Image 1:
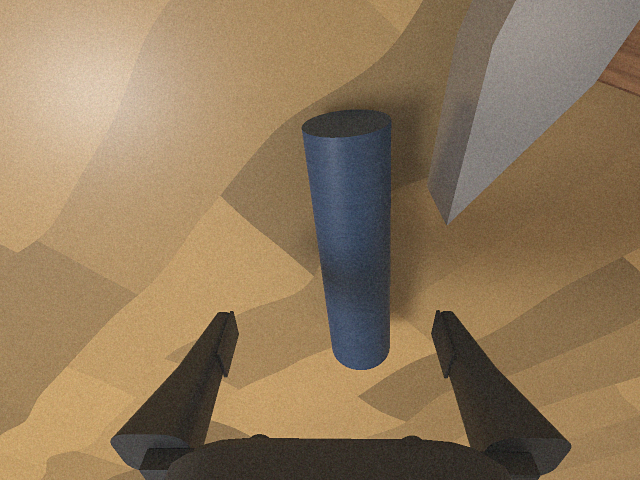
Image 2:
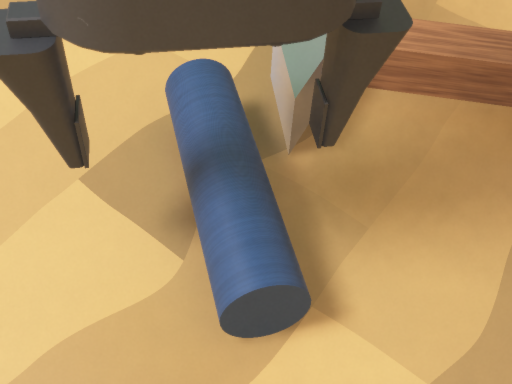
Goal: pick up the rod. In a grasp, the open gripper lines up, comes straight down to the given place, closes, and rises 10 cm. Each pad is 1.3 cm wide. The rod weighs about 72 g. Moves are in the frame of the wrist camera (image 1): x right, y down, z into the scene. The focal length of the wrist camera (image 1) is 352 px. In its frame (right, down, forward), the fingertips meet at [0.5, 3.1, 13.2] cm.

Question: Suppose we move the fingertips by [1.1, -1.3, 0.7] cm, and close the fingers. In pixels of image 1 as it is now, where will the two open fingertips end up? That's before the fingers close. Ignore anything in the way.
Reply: [268, 286] and [455, 285]

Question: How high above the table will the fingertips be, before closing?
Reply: 3.0 cm

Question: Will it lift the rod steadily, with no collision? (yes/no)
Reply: no

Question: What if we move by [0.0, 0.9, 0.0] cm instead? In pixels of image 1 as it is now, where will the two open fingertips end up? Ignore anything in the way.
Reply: [236, 346] and [433, 346]

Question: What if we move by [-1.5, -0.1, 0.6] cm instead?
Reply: [201, 316] and [389, 315]

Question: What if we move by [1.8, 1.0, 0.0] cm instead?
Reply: [285, 348] and [482, 348]

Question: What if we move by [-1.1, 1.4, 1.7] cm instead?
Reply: [220, 345] and [394, 345]

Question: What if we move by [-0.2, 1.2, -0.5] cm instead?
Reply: [228, 359] and [432, 359]

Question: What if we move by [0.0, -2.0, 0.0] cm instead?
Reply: [236, 269] and [433, 267]

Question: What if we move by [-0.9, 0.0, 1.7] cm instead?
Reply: [225, 313] and [399, 312]
